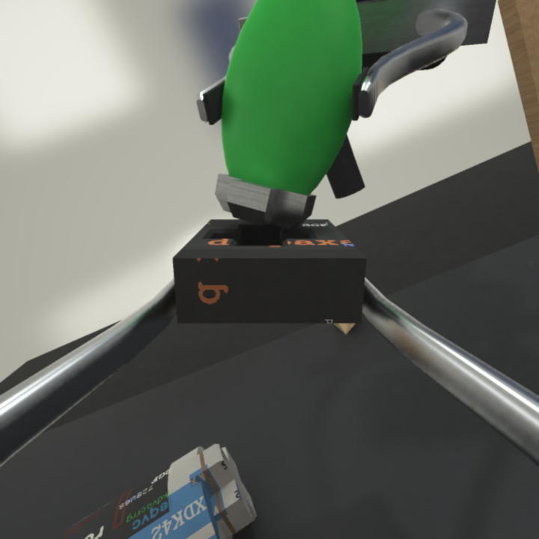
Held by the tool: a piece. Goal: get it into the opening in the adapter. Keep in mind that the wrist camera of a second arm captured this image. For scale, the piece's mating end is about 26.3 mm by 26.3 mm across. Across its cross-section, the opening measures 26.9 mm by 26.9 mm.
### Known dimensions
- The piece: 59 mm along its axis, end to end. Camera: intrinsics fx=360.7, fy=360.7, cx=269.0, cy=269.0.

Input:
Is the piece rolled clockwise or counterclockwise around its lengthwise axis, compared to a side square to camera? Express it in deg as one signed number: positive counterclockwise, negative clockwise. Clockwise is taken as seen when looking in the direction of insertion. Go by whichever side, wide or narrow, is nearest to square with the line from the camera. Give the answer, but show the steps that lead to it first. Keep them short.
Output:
Across its tip, its midline runs from (230, 209) to (293, 227)
Square to the camera, that would run from (226, 210) to (294, 226)
So it's rolled about 19° clockwise
Answer: -19
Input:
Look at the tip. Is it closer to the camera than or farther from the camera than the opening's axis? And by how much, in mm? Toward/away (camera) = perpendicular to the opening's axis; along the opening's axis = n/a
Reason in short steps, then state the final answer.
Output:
Tip at (260, 218), opening at (260, 233)
Gap along the axis ≈ 2.5 mm
Pushed straight in, it lands at (260, 227)
Its miss has a component of 6.5 px farther from the camera
Scale that way ≈ 0.66 px/mm
Offset = 6.5 / 0.66 = 9.8 mm
Answer: 9.8 mm farther
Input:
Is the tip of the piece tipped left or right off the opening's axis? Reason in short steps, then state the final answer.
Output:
Tip at (260, 218)
50 mm back along its center line: (302, 24)
If it were straight, that would be at (259, 19)
The difference has a component of 42.9 px right
At about 3.98 px/mm, that's 42.9 / 3.98 = 10.8 mm
Its tail end leans asin(10.8 / 50) = 12° that way, so its tip points left
Answer: left
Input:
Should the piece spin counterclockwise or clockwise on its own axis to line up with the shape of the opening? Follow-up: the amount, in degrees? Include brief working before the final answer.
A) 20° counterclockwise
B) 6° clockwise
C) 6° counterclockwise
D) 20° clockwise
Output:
Across its tip, its midline runs from (230, 209) to (293, 227)
Matched to the opening, that would run from (226, 211) to (294, 225)
So it's rolled about 20° clockwise
Answer: A
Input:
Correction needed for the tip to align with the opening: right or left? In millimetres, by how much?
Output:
0.2 mm left
